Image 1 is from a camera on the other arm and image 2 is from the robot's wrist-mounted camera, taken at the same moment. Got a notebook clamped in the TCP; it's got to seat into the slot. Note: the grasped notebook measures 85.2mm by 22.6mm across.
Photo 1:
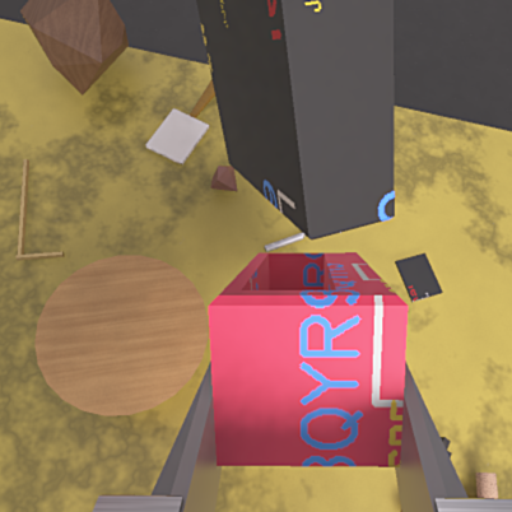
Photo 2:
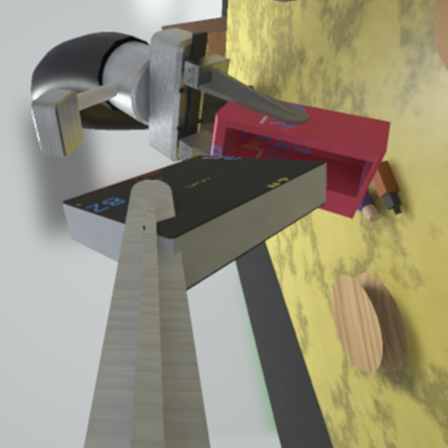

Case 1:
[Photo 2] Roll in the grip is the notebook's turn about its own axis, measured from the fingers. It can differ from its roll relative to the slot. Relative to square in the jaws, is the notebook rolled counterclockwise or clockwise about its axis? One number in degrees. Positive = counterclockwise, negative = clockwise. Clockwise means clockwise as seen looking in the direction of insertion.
21

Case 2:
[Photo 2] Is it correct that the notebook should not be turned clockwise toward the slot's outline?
No

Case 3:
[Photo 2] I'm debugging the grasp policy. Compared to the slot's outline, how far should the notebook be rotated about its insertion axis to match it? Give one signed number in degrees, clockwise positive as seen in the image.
20°

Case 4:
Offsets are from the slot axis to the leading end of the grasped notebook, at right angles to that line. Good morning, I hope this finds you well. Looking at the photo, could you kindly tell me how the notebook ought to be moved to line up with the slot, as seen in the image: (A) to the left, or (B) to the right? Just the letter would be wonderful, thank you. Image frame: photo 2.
B

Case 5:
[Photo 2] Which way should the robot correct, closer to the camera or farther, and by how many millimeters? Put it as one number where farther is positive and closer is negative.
-3.8 mm

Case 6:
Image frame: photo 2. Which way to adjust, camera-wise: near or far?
Near.

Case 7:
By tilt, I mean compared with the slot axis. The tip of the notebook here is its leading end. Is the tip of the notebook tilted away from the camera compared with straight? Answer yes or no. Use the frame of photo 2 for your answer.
yes
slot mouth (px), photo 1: [293, 266]
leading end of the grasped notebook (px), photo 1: [293, 187]
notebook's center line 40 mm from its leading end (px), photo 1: [274, 41]
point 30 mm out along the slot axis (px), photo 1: [292, 180]
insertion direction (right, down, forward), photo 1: [0.01, 0.97, 0.23]
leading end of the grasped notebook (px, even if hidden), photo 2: [253, 175]
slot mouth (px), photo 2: [288, 160]
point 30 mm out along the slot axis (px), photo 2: [275, 183]
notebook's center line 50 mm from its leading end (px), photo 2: [197, 200]
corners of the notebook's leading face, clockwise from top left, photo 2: [200, 156], [325, 162], [324, 201], [203, 184]
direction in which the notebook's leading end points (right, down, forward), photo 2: [0.78, -0.32, 0.55]
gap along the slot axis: 27.4 mm
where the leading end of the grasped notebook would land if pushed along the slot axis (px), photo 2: [266, 156]
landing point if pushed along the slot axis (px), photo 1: [294, 272]

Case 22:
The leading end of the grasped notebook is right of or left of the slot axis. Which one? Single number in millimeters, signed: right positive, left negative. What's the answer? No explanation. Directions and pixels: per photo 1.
0.2
